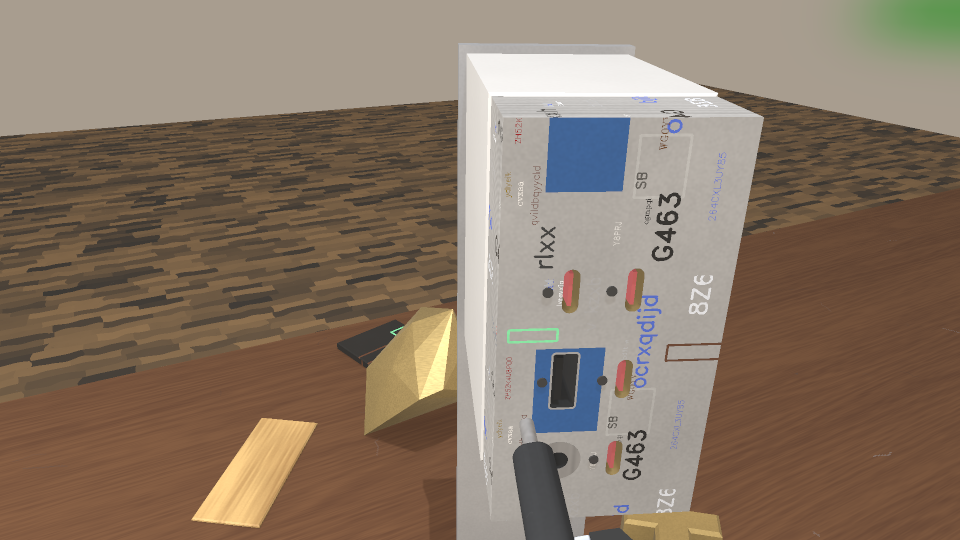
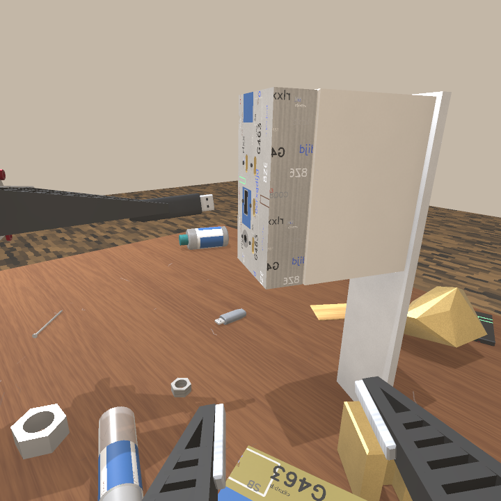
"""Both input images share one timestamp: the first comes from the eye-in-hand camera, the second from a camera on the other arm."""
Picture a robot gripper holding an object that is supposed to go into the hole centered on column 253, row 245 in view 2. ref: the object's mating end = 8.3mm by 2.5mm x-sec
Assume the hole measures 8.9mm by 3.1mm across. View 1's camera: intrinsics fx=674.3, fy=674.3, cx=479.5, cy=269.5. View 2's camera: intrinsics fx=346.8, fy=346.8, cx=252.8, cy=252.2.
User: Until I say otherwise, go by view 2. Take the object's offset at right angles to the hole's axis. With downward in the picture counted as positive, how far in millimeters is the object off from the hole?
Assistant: -23.6 mm
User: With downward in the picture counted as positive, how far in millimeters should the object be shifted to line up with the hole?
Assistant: +23.6 mm
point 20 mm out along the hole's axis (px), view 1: (643, 531)
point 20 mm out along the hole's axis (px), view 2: (214, 249)
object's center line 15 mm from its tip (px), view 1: (541, 502)
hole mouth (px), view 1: (613, 458)
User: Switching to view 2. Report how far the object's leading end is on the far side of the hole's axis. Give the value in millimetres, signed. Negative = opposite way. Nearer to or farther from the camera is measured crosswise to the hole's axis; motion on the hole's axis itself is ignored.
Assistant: 15.3
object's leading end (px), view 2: (213, 201)
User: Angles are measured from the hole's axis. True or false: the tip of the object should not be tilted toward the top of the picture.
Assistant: True
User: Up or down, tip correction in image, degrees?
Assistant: Down 4.1°
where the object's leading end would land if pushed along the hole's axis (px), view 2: (240, 200)
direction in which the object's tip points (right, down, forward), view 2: [0.94, -0.17, 0.30]
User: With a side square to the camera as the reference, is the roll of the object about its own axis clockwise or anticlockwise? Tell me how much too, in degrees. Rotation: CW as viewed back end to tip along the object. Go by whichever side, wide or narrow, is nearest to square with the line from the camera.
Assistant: Can't tell exactly from this view: somewhere between 20.0° clockwise and 10.0° anticlockwise. I'd look again from closer, or from another side.
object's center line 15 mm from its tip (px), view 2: (184, 205)
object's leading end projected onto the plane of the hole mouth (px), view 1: (516, 386)
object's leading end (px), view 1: (528, 435)
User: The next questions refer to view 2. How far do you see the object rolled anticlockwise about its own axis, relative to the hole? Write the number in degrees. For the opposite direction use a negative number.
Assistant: 9.1
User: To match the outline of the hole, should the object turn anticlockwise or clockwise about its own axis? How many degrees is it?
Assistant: clockwise, 9.1°
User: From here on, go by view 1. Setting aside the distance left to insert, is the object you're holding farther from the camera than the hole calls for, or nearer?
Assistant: Nearer
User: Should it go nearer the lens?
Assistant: No
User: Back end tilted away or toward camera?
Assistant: away
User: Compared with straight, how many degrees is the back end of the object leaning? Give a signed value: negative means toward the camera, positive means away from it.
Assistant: +4.1°
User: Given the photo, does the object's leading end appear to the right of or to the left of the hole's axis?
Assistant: left
